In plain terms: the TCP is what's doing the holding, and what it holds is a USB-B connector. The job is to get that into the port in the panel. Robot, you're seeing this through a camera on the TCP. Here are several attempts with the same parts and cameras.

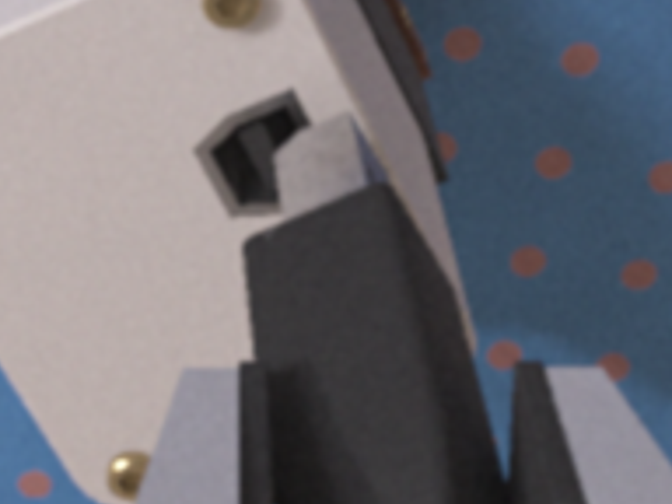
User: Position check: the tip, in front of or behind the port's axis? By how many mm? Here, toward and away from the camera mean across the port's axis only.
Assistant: In front, 1.7 mm
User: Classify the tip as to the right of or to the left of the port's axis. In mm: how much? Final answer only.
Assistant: Right, 5.3 mm
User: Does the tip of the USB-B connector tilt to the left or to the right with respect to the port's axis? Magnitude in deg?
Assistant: Left, 2 degrees

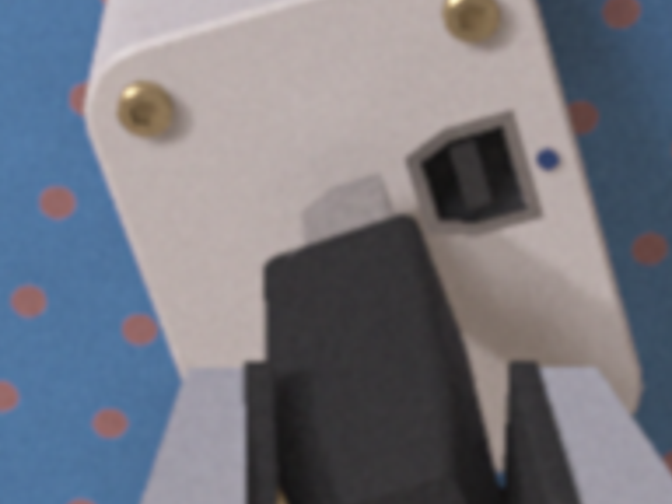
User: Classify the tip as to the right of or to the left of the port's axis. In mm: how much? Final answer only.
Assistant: Left, 10.6 mm
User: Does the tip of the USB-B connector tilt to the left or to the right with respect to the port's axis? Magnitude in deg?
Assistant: 0 degrees

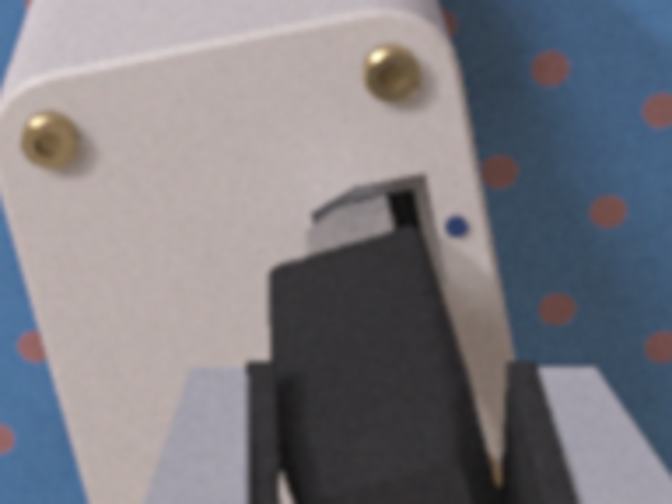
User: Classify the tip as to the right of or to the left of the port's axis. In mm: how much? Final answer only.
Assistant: Left, 1.8 mm

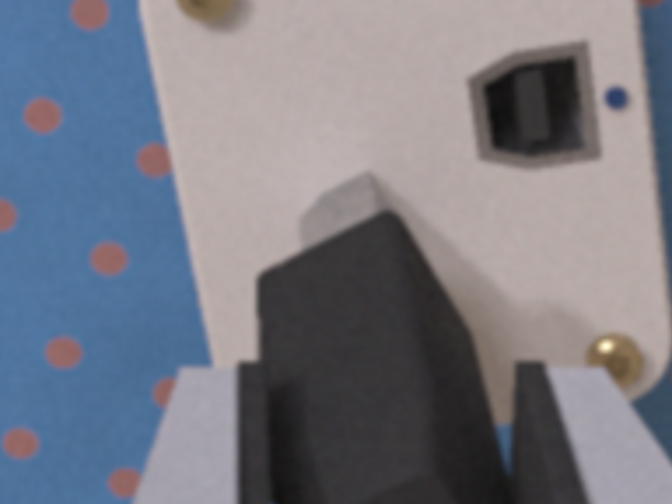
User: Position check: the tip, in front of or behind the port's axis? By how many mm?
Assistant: Behind, 6.2 mm
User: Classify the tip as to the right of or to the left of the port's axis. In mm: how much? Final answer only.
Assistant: Left, 16.9 mm
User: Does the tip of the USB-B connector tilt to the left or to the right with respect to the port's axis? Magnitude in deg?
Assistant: 0 degrees

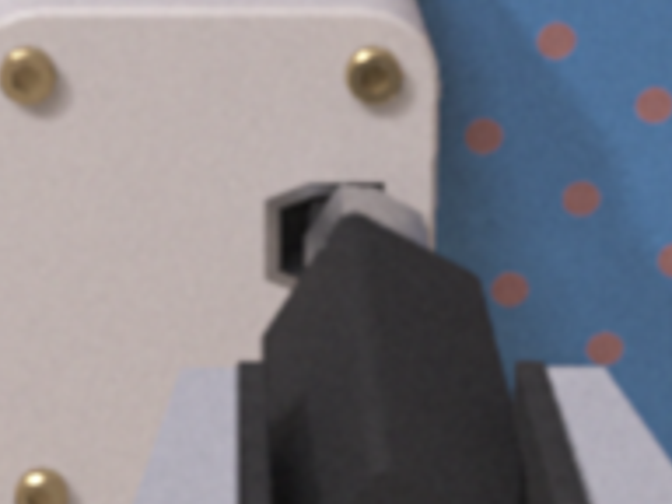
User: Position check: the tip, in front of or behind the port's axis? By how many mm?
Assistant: In front, 1.4 mm
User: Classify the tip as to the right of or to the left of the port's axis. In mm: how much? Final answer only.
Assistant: Right, 3.2 mm
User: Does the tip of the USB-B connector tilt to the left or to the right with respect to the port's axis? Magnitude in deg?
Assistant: Right, 1 degree
